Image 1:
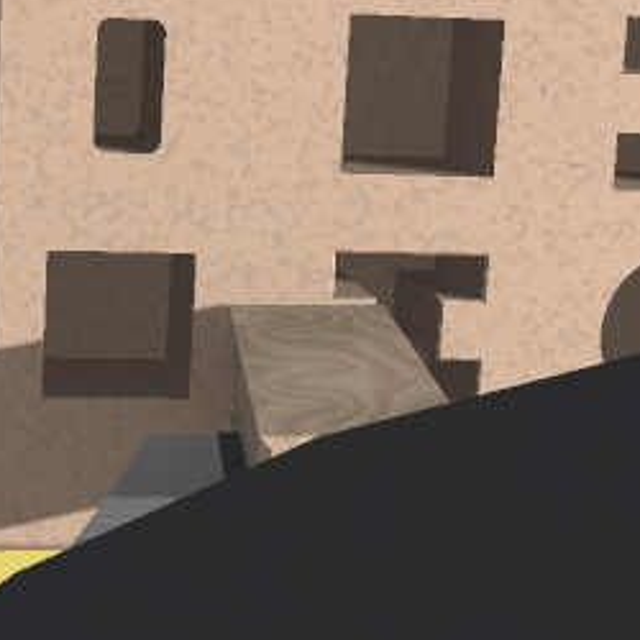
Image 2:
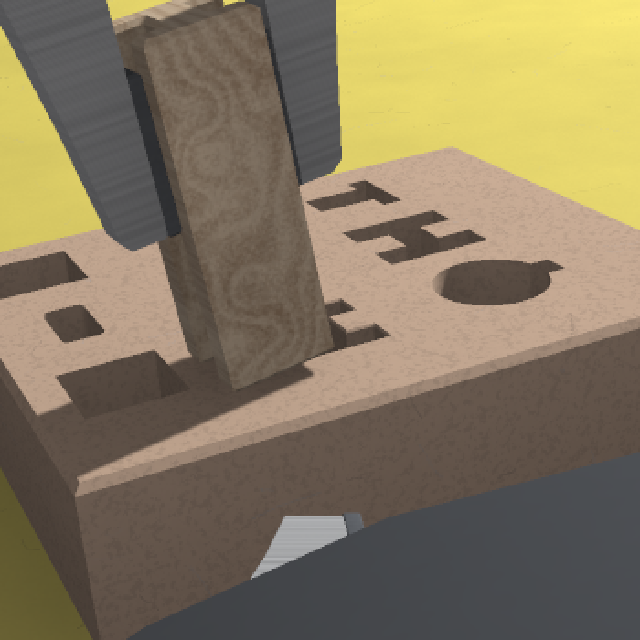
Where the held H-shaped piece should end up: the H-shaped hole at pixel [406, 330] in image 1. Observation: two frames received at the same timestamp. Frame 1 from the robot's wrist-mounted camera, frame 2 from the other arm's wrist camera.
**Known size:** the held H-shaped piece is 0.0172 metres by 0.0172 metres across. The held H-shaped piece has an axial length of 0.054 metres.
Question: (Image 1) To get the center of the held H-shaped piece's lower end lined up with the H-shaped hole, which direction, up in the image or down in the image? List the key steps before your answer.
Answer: Tip at (304, 377), H-shaped hole at (406, 330)
Gap along the axis ≈ 1.2 mm
Pushed straight in, it lands at (301, 375)
Its miss has a component of 41.9 px down in the image
Scale that way ≈ 8.61 px/mm
Offset = 41.9 / 8.61 = 4.9 mm
So: up

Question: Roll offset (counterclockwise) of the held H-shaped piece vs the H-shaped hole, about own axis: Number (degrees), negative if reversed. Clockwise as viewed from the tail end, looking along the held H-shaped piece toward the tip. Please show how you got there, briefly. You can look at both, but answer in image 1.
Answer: Across its tip, its midline runs from (235, 377) to (373, 377)
Matched to the H-shaped hole, that would run from (235, 374) to (372, 380)
So it's rolled about 3° counterclockwise
So: 3

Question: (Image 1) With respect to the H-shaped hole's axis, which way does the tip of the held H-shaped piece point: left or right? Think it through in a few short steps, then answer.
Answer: Tip at (304, 377)
20 mm back along its center line: (322, 426)
If it were straight, that would be at (347, 427)
The difference has a component of 24.9 px left
At about 9.72 px/mm, that's 24.9 / 9.72 = 2.6 mm
Its tail end leans asin(2.6 / 20) = 7° that way, so its tip points right
So: right

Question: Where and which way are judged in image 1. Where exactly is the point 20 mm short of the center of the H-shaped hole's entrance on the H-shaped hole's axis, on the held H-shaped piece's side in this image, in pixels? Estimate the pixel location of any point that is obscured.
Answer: (461, 373)

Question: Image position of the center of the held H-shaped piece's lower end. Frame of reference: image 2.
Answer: (260, 353)

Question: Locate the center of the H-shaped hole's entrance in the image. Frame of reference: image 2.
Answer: (315, 329)

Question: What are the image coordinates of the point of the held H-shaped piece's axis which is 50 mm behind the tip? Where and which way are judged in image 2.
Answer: (183, 41)

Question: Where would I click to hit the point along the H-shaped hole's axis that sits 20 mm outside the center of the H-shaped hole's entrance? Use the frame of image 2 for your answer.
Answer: (304, 212)

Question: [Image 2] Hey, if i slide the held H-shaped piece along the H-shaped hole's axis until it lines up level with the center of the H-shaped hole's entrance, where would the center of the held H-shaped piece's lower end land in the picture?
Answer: (261, 360)

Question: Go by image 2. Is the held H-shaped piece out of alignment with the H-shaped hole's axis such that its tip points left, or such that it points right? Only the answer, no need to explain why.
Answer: right

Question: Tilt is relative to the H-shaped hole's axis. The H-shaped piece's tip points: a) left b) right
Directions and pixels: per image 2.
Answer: b
